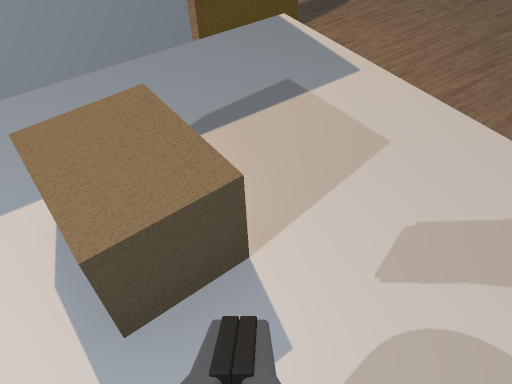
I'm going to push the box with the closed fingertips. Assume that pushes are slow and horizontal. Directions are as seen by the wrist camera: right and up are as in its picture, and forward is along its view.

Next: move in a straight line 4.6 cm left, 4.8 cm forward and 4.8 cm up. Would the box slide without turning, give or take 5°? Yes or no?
Yes
